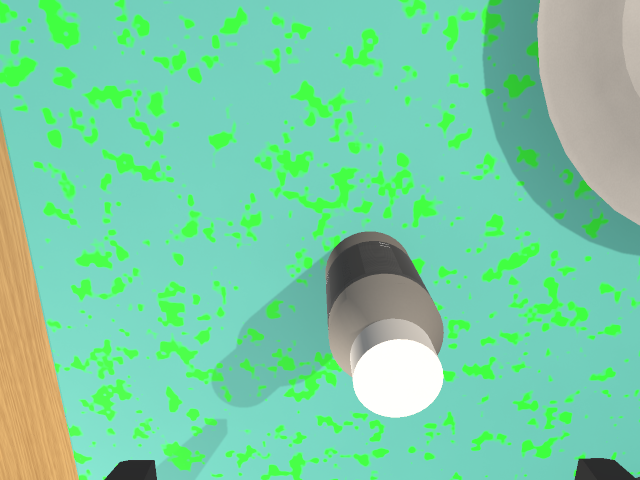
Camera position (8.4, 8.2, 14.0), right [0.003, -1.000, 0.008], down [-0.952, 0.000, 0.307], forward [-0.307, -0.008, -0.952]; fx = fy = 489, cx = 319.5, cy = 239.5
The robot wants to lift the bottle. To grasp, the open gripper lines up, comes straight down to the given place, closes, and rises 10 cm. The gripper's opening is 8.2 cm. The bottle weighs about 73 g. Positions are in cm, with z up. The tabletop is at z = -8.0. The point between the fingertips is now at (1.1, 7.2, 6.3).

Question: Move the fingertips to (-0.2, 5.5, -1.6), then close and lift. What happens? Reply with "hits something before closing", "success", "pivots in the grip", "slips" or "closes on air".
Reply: success

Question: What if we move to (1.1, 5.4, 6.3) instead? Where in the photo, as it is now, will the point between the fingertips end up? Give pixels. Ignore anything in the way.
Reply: (459, 470)

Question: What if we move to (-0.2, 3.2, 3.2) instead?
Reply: (503, 421)
